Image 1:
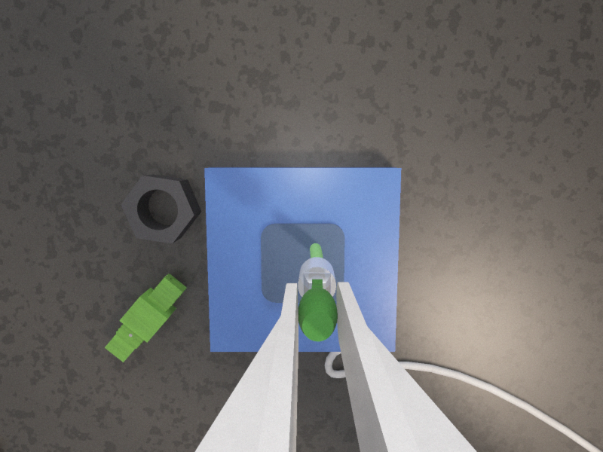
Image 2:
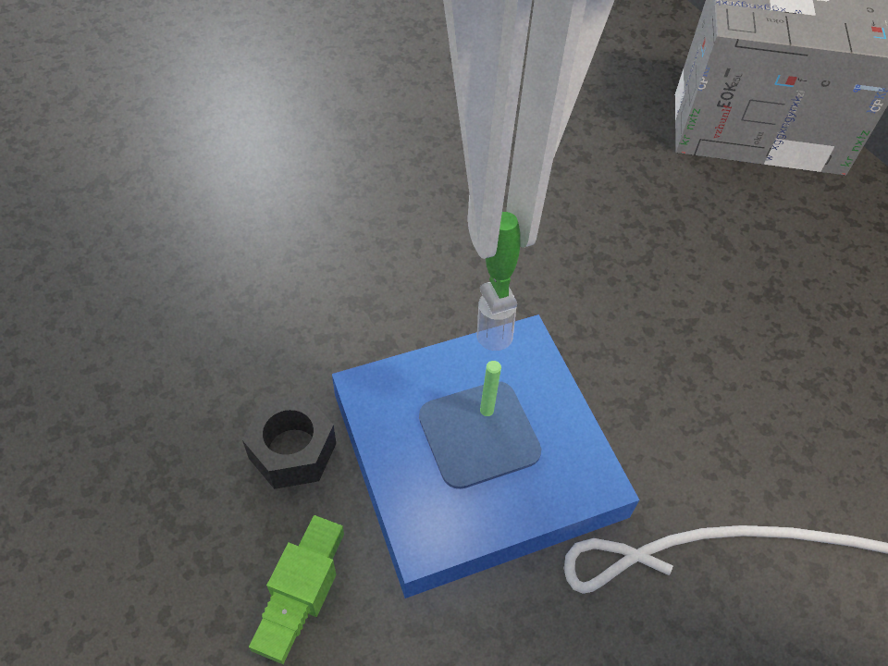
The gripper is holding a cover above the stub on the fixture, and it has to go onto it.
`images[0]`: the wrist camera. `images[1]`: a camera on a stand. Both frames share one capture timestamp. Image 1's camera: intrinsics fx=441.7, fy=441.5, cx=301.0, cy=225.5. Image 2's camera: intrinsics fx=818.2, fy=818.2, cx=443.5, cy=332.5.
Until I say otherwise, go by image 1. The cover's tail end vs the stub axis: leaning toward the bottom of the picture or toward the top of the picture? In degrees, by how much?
Up, 1.9°

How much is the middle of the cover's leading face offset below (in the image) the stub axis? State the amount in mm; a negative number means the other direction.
-1.1

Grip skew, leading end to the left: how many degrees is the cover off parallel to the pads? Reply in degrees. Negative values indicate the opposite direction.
-1.5

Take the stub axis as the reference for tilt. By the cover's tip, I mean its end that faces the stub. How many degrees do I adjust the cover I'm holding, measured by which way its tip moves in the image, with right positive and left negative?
-1.5°

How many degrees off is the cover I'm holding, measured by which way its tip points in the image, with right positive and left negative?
1.5°

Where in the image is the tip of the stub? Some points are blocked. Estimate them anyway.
(317, 264)

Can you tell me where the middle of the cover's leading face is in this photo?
(316, 273)

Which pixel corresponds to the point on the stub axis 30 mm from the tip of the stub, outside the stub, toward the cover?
(320, 280)

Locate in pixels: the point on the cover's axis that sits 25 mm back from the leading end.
(317, 287)

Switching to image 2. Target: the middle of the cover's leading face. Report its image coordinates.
(494, 336)

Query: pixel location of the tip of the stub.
(493, 366)

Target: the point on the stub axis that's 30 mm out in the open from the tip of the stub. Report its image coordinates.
(500, 327)

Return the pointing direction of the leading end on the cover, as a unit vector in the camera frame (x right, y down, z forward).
[0.00, 0.60, 0.80]

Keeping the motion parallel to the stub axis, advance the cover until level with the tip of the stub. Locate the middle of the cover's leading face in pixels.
(490, 364)

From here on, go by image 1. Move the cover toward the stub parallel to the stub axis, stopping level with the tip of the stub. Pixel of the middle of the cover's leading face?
(315, 262)
